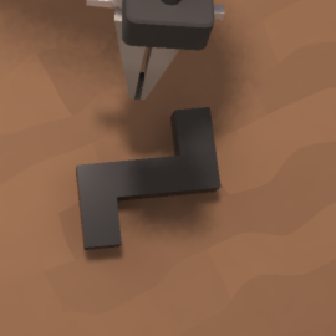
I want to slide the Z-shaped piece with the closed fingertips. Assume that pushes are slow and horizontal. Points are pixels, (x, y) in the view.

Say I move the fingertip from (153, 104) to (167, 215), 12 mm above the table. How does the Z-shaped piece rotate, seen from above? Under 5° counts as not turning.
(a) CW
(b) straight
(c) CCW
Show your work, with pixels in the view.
In the view, it goes mostly down.
The center of mass is at (146, 178).
The push's line passes right of the center of mass.
Pushing down, right of the center of mass, turns it clockwise.
Answer: a
